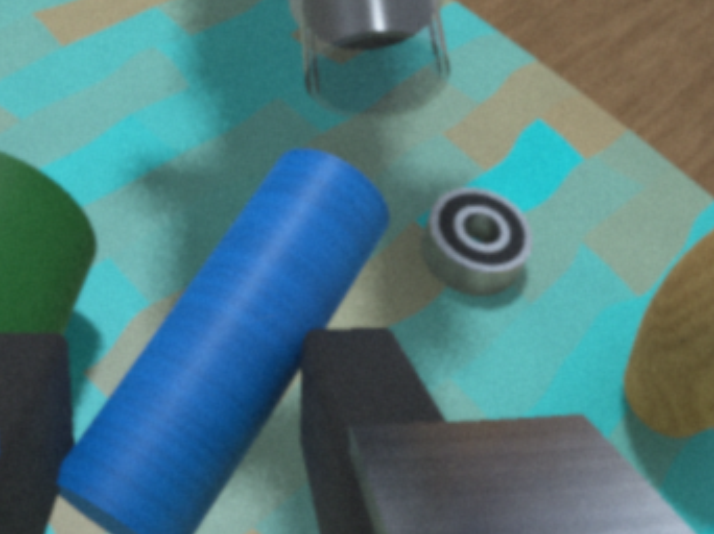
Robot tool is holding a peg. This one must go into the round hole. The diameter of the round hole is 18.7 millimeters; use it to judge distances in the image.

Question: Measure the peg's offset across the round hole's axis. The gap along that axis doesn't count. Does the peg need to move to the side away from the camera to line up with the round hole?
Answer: No
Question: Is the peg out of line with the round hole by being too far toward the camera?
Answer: No
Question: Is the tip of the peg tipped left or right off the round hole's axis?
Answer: right
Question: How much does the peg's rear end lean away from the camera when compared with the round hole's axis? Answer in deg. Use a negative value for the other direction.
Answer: -8
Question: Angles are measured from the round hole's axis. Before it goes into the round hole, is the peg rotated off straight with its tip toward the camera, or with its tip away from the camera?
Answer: It's rotated with its tip away from the camera.
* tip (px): (332, 195)
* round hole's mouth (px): (377, 77)
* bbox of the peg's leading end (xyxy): [277, 148, 389, 238]
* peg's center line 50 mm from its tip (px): (134, 490)
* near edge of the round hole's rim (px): (375, 36)
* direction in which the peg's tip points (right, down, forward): [0.53, -0.74, 0.41]
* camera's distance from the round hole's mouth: 13.6 cm
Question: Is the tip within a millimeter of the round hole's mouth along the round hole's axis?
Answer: no
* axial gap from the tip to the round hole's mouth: 1.57 cm
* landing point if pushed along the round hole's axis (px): (325, 105)
